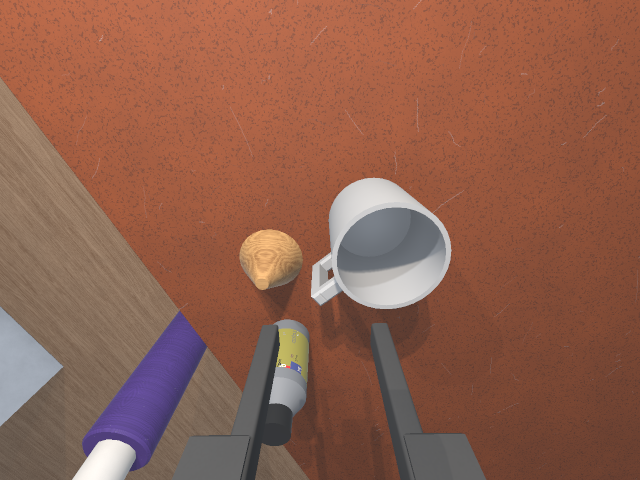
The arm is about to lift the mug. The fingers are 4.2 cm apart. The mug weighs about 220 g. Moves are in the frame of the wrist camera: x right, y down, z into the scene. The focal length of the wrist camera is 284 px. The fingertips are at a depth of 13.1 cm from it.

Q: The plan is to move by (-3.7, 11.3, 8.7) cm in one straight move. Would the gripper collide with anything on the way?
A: No

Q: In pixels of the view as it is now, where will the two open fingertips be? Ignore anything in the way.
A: (247, 442) and (301, 442)

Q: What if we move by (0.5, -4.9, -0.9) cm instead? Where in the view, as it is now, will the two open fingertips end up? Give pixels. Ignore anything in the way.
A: (287, 228) and (384, 226)

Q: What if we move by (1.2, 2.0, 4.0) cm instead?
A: (308, 344) and (378, 343)

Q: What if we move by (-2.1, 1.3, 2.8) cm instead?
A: (249, 339) and (324, 338)

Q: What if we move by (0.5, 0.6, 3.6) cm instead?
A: (296, 324) and (367, 323)

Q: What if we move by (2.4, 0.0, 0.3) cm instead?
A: (331, 331) and (420, 330)

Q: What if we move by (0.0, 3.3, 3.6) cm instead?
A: (288, 368) and (359, 367)

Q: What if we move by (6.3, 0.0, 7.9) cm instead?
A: (380, 298) and (437, 297)

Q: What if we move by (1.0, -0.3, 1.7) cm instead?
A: (303, 317) and (384, 316)
